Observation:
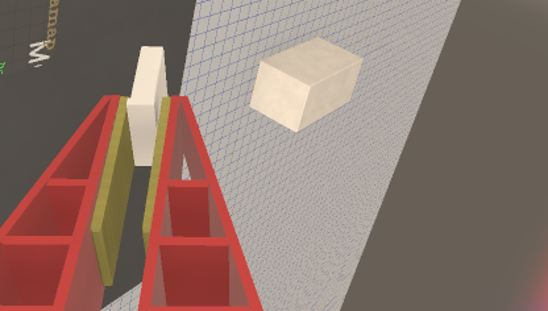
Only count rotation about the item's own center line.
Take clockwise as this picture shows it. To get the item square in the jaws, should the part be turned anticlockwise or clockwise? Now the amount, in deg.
0°
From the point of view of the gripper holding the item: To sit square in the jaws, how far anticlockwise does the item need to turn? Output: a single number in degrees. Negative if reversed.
0
